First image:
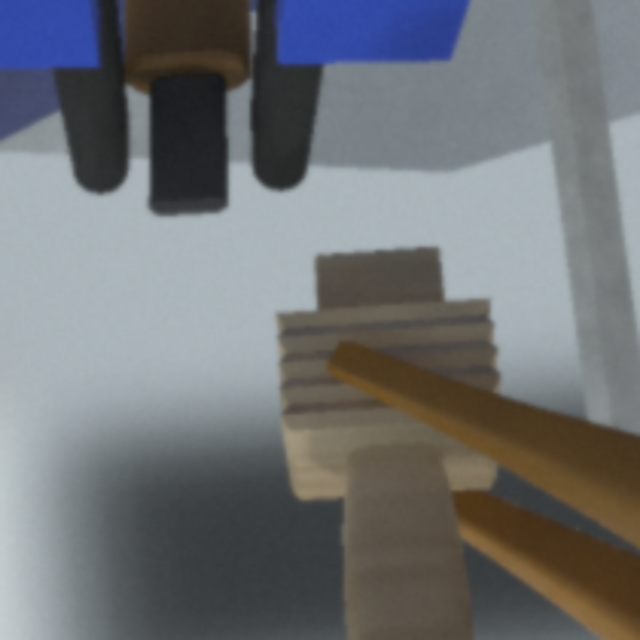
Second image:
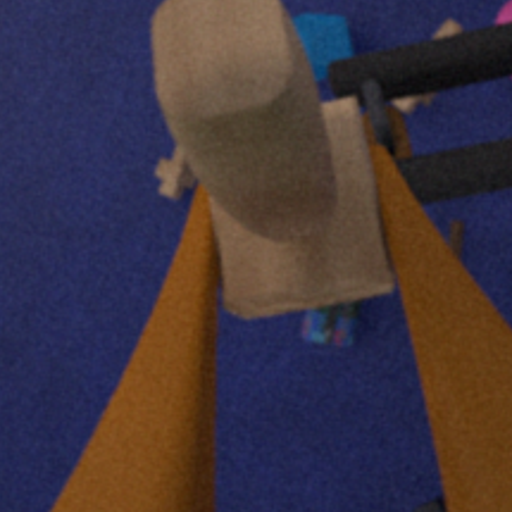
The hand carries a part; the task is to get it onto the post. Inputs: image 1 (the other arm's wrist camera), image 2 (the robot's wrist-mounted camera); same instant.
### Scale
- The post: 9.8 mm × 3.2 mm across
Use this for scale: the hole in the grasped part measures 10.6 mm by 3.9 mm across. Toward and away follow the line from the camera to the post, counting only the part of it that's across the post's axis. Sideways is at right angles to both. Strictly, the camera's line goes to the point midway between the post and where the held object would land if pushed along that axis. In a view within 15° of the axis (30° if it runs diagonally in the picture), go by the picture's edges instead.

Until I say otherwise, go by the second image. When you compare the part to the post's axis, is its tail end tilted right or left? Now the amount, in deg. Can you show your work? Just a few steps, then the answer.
Leading end at (312, 239)
50 mm back along its center line: (259, 130)
If it were straight, that would be at (207, 134)
The difference has a component of 49.2 px right
At about 10.53 px/mm, that's 49.2 / 10.53 = 4.7 mm
Its tail end leans asin(4.7 / 50) = 5° that way, so its leading end points left
Answer: Right, 5°
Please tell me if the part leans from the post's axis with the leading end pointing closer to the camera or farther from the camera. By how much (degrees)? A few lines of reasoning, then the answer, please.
If it were straight, the part would be seen about 16° from end-on
It's seen about 13° from end-on
Its tail end leans 16 - 13 = 3° closer to the camera, so its leading end points farther from the camera
Answer: Farther, 3°
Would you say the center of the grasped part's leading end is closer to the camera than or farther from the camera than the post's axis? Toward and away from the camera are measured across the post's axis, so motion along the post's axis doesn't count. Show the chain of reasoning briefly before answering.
The second image: leading end at (312, 239), post at (374, 102)
The first image: leading end at (376, 268), post at (188, 211)
Let g be the gap along the axis, d the offset away from the second image's camera, and s the offset to the right in the second image
s ≈ -20.3 mm
In the second image it looks -19.1 mm out along the axis: 0.41 g + 0.89 d + 0.19 s = -19.1
In the first image it looks 7.3 mm out along the axis: 0.89 g + 0.17 d - 0.43 s = 7.3
Solving: g = 1.8 mm, d = -18.0 mm
Answer: Closer
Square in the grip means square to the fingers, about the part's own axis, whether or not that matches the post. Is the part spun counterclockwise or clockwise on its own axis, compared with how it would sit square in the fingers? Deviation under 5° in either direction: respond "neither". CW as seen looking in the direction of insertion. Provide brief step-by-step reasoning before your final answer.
Across its leading end, its midline runs from (285, 245) to (339, 234)
Square in the fingers, that would run from (285, 245) to (339, 234)
So it's rolled about 0°
Answer: neither
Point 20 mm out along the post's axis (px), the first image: (189, 366)
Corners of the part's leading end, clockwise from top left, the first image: (313, 253), (439, 244), (438, 281), (317, 290)
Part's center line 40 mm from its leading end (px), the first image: (403, 569)
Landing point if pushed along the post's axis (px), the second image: (314, 241)
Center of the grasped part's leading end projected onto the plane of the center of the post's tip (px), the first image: (376, 255)
